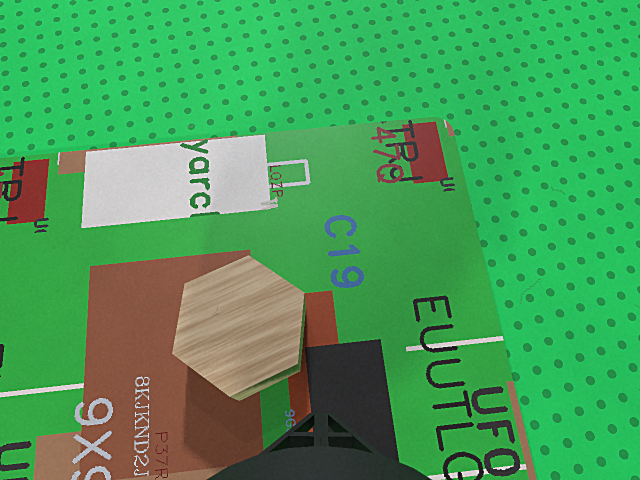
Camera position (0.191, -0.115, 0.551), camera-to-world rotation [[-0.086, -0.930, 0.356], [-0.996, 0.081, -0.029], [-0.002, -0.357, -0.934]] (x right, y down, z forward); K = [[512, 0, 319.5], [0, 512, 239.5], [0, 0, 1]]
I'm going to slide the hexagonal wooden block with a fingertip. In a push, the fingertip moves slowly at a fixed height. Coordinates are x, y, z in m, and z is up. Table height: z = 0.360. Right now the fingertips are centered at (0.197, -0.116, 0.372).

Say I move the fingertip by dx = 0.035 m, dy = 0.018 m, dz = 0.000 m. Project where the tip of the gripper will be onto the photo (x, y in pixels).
(263, 319)

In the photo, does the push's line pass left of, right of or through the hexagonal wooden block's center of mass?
Right of it

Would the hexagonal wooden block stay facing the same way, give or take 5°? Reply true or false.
false

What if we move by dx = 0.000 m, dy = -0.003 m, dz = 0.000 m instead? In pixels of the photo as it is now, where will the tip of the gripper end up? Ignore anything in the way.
(330, 417)

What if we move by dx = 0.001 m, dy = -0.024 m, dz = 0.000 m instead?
(393, 408)

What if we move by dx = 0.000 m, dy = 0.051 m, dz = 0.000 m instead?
(167, 432)
